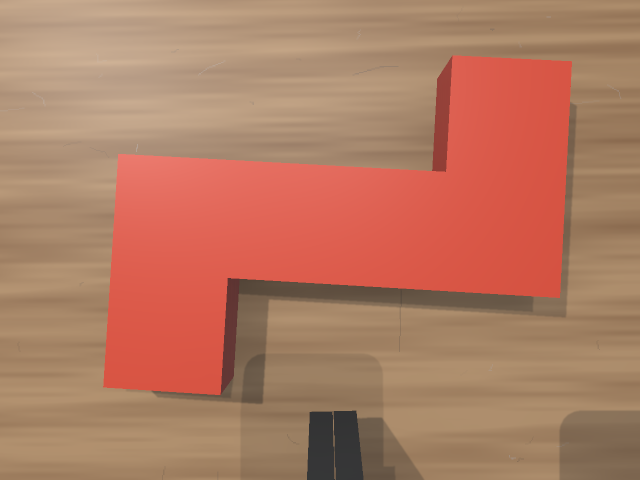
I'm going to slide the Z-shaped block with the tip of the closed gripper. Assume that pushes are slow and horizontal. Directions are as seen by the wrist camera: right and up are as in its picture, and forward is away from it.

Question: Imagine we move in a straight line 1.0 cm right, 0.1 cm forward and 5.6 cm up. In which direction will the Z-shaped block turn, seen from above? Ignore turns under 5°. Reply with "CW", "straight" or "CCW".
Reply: CCW
